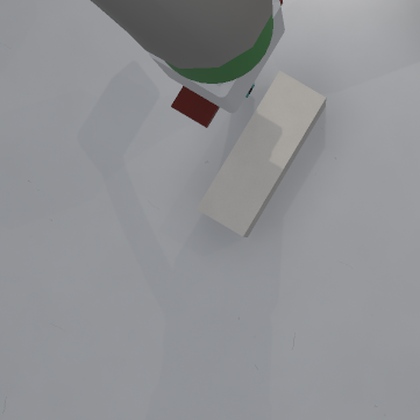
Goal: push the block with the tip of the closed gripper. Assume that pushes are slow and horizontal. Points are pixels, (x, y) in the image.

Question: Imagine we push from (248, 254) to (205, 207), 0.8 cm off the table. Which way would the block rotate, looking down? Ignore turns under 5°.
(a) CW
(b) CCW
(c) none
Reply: a
